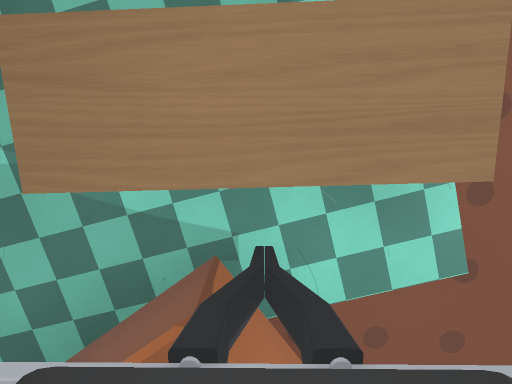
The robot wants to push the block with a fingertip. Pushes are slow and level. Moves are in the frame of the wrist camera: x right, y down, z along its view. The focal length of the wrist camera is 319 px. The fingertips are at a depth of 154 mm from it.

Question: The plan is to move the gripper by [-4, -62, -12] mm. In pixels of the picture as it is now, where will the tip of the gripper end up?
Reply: [255, 126]

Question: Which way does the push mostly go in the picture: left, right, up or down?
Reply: up

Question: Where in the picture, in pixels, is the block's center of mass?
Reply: [253, 106]

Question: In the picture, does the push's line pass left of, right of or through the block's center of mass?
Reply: Through it

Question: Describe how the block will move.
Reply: It slides along with almost no turn.

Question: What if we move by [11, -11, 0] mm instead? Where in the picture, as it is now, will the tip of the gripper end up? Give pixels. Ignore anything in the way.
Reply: [286, 238]
